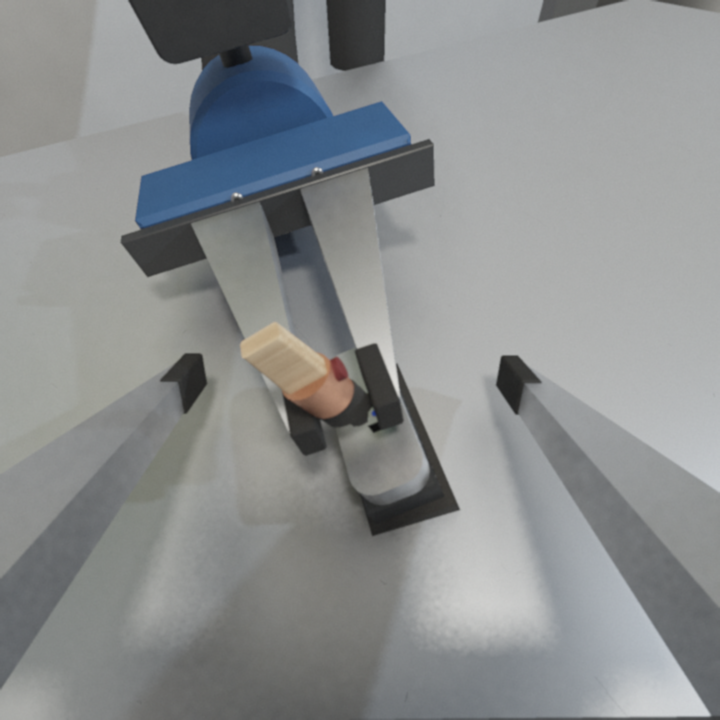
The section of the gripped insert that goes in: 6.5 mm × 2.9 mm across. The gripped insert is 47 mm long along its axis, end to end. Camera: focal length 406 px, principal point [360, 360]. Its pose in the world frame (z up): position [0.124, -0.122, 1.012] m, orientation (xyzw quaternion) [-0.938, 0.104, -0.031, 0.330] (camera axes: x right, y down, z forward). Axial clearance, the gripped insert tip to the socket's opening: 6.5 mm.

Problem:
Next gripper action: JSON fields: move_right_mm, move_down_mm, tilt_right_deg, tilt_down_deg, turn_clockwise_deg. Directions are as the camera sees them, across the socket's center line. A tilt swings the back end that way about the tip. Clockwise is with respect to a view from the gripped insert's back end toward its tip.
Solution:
{"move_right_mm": 2.9, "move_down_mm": -1.2, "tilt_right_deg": 8, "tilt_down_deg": -3, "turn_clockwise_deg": 0}

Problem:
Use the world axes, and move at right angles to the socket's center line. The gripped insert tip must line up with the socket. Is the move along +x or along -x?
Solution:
+x

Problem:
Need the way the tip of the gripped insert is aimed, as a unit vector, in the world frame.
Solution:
[0.44, 0.04, -0.90]

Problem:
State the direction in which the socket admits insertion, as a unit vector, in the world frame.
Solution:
[0.30, 0.02, -0.95]
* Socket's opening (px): [379, 425]
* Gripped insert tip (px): [363, 421]
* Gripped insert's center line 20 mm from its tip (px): [328, 394]
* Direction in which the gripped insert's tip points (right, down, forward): [0.43, 0.45, 0.78]
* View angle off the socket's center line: 28°
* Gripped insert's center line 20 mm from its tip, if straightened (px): [339, 388]
